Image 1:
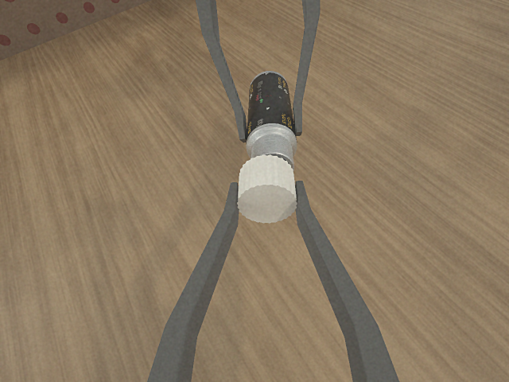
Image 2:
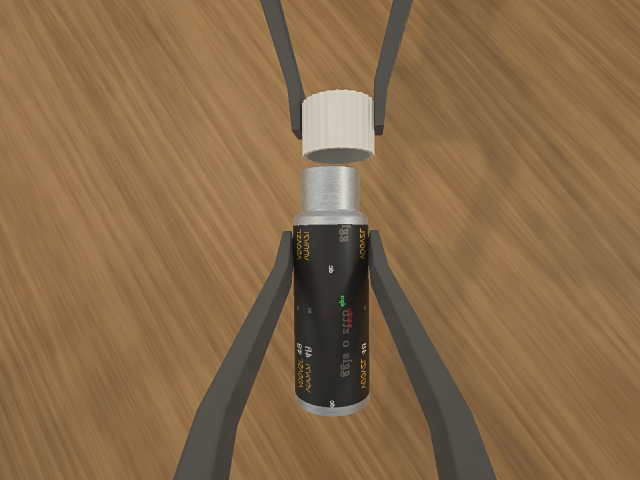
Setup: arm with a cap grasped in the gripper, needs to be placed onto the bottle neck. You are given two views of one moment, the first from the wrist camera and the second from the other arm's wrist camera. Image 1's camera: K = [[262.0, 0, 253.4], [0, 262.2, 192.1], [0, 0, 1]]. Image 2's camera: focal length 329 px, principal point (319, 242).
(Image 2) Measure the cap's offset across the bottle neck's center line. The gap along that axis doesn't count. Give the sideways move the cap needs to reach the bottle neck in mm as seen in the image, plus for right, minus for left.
-4.1 mm
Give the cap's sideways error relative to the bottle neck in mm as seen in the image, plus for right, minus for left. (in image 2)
+4.1 mm
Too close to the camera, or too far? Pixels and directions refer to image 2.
Too close.
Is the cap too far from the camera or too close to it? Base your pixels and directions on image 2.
Too close to the camera, by 1.4 mm.
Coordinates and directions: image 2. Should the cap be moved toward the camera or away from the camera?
away from the camera
